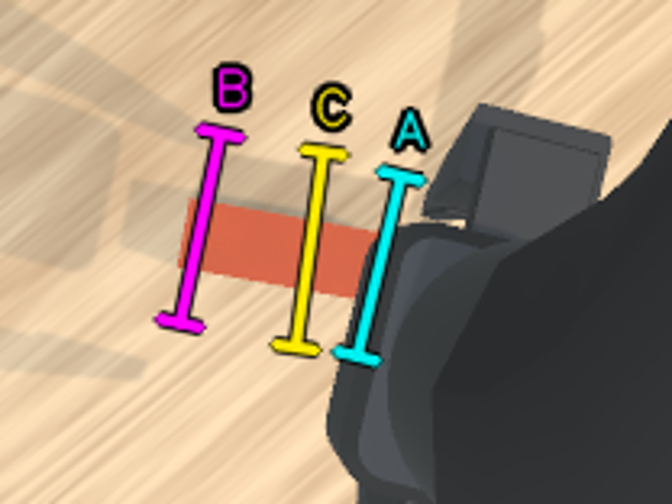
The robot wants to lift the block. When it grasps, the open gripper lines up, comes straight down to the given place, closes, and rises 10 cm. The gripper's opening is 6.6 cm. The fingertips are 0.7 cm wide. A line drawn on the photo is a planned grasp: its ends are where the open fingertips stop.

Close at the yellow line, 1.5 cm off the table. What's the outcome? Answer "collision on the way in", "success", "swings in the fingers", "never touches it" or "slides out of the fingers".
success
